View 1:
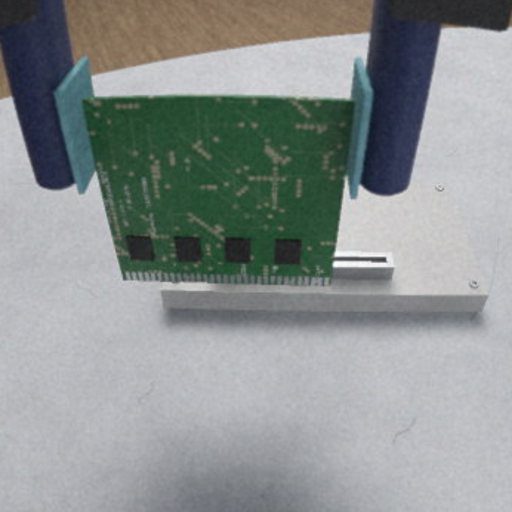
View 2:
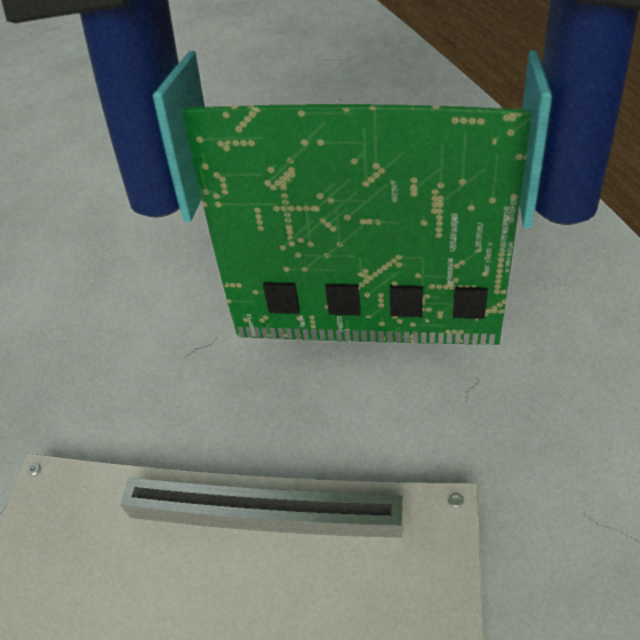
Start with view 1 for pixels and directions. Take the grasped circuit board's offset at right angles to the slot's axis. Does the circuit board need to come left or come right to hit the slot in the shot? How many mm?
Right, 25.8 mm
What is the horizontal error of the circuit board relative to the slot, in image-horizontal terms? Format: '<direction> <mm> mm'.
left 25.8 mm
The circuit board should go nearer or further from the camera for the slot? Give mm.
Further, 33.3 mm.
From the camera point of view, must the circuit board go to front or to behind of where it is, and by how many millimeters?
To behind, 33.3 mm
